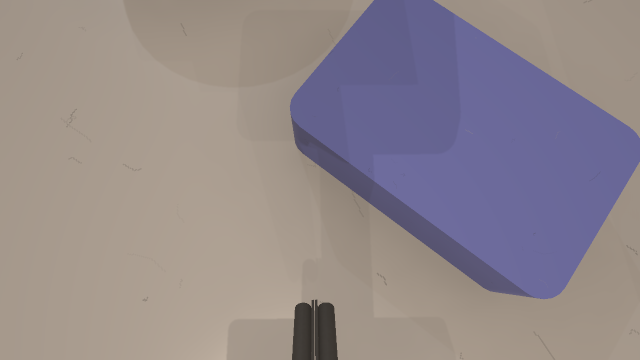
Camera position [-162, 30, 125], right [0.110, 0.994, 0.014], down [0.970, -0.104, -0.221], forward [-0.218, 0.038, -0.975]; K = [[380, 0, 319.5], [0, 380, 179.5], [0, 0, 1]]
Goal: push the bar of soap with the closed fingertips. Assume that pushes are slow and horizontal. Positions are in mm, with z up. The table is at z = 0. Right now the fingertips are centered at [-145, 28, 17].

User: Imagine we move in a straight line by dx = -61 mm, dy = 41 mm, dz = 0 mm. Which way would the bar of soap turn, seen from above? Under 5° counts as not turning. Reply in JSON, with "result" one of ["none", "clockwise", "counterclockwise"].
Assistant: {"result": "clockwise"}

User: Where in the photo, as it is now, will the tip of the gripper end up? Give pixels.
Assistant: [427, 104]

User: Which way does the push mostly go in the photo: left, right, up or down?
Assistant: up

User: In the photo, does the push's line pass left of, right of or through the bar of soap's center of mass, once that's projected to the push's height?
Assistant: Left of it

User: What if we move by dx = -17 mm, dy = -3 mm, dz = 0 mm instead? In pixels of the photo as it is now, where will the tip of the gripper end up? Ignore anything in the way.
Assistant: [295, 266]
